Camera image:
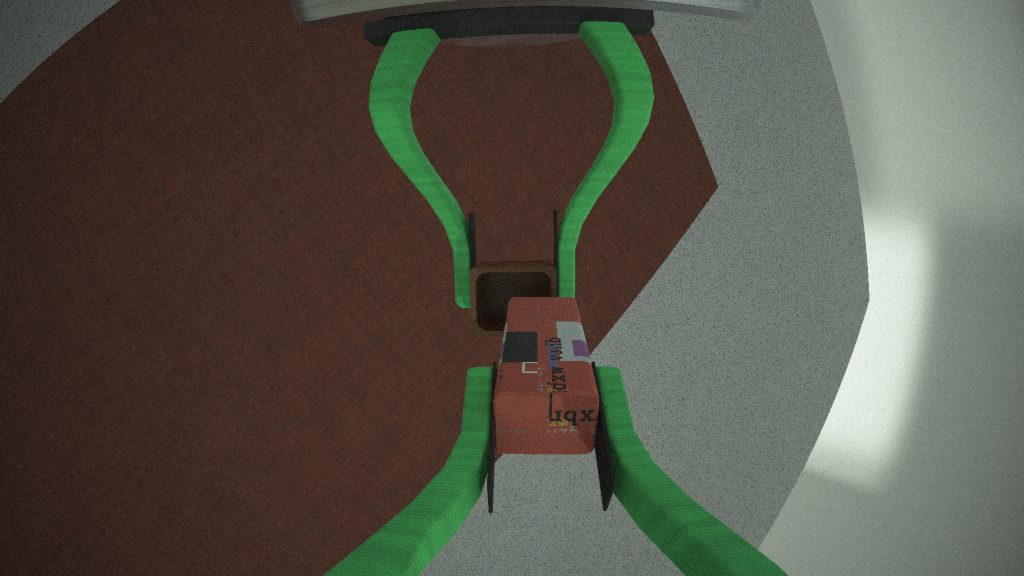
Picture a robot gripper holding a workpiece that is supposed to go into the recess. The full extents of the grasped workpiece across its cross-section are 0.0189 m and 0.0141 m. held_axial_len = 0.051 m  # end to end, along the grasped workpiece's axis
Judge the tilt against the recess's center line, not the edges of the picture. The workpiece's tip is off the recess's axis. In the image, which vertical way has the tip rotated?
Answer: Up

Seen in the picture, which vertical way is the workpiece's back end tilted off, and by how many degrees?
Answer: Down, 11°

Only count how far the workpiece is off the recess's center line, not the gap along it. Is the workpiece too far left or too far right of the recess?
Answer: right

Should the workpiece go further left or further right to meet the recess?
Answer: left

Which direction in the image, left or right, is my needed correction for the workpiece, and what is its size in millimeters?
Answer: Left, 8 mm

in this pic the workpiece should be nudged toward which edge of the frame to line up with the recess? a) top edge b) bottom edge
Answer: a

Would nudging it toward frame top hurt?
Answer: No
